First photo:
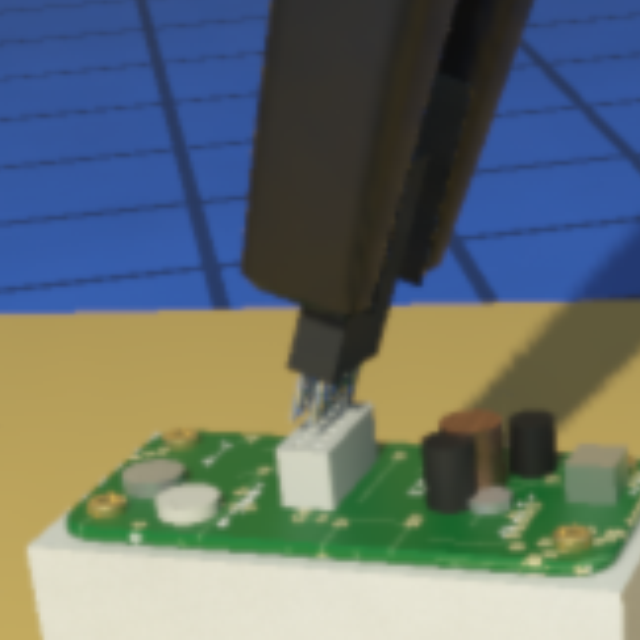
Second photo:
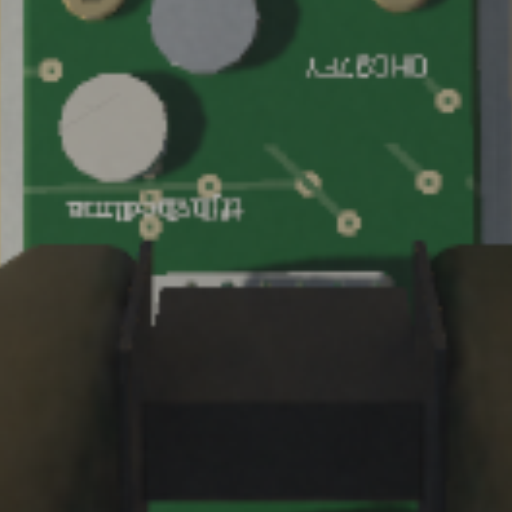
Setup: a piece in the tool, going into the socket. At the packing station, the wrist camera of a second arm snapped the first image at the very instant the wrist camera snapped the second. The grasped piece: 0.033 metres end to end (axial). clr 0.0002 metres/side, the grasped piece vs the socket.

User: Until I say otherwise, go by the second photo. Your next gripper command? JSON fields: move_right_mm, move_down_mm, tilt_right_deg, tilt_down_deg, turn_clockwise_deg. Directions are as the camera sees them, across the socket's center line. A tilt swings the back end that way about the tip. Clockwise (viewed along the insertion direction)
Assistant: {"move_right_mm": -1.5, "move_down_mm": 1.1, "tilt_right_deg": -7, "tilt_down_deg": -17, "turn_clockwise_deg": -2}
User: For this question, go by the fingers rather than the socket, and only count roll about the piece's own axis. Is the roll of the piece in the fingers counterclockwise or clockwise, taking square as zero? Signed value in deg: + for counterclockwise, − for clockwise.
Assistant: 0
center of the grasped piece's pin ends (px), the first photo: (321, 410)
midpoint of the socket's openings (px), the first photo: (325, 426)
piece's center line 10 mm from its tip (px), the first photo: (339, 336)
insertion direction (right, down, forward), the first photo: [0.06, 0.87, 0.49]
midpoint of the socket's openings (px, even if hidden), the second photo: (264, 321)
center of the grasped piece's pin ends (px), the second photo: (283, 305)
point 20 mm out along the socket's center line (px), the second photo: (224, 310)
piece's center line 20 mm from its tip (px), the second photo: (283, 387)
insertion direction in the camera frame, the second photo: [0.12, 0.08, 0.99]
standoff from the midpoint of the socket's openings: 1.4 mm
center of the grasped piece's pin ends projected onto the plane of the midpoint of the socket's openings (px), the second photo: (285, 306)
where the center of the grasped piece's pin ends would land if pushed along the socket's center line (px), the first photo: (322, 421)
